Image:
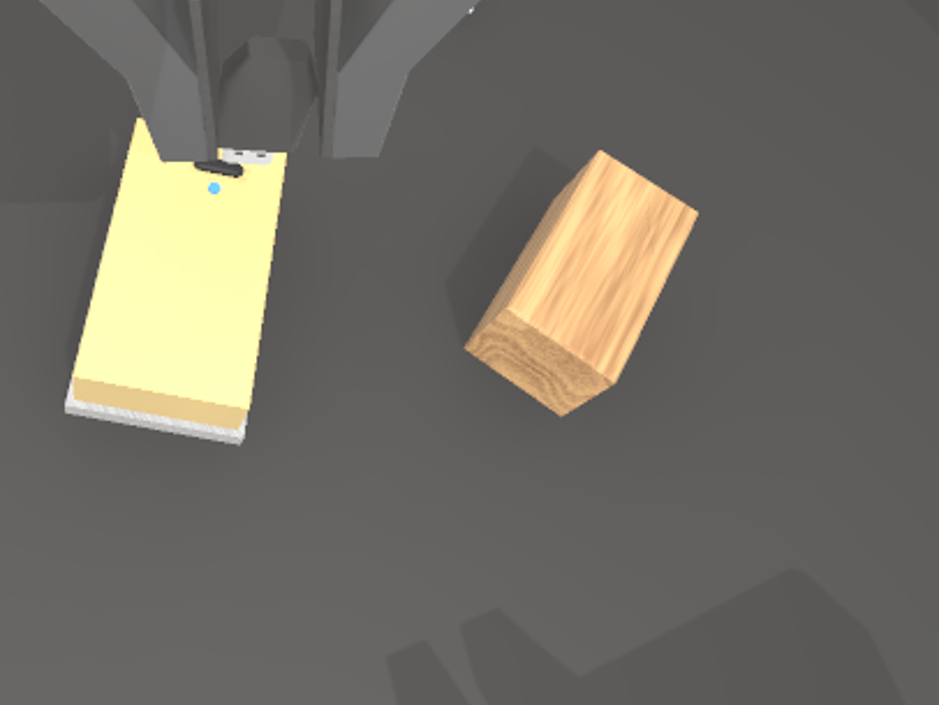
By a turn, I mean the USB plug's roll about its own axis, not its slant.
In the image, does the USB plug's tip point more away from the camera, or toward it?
Away
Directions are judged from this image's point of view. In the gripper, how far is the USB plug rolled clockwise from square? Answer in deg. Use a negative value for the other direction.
0.1
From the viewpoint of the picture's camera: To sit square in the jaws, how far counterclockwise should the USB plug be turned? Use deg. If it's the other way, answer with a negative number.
0.1
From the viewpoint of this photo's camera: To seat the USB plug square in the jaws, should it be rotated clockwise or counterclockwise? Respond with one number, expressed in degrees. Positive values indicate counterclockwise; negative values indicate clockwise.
0.1
